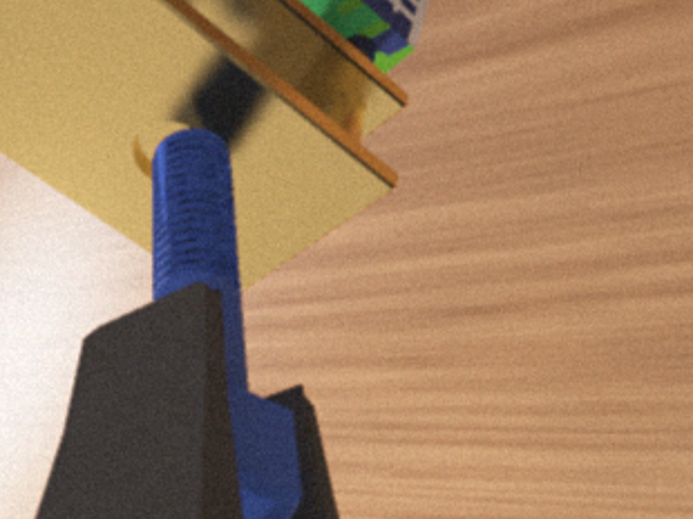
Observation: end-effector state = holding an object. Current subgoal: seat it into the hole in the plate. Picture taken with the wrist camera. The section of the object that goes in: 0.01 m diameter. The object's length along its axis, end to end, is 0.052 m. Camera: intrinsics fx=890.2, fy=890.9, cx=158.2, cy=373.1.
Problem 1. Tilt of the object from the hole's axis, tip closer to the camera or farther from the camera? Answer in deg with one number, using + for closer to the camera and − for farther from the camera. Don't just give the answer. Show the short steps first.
Tip at (191, 158)
10 mm back along its center line: (193, 212)
If it were straight, that would be at (173, 214)
The difference has a component of 6.7 px closer to the camera
At about 5.98 px/mm, that's 6.7 / 5.98 = 1.1 mm
Its tail end leans asin(1.1 / 10) = 6° that way, so its tip points farther from the camera
=> -6
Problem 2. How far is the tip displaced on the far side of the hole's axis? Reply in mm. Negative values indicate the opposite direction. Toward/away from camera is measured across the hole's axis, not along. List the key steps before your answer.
Tip at (191, 158), hole at (173, 156)
Gap along the axis ≈ 1.7 mm
Pushed straight in, it lands at (194, 149)
Its miss has a component of 13.3 px closer to the camera
Scale that way ≈ 5.99 px/mm
Offset = 13.3 / 5.99 = 2.2 mm
=> -2.2
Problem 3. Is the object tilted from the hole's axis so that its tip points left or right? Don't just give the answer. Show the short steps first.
Tip at (191, 158)
10 mm back along its center line: (193, 212)
If it were straight, that would be at (173, 214)
The difference has a component of 18.5 px right
At about 8.46 px/mm, that's 18.5 / 8.46 = 2.2 mm
Its tail end leans asin(2.2 / 10) = 13° that way, so its tip points left
=> left
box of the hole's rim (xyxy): [132, 121, 215, 188]
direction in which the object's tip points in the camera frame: [0.00, -0.78, 0.62]
